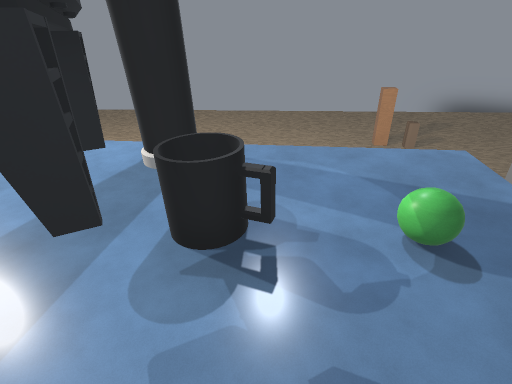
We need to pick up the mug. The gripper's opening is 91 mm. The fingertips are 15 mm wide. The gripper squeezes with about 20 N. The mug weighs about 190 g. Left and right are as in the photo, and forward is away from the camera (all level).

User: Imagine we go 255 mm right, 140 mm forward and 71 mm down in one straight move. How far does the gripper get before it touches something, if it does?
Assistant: About 94 mm
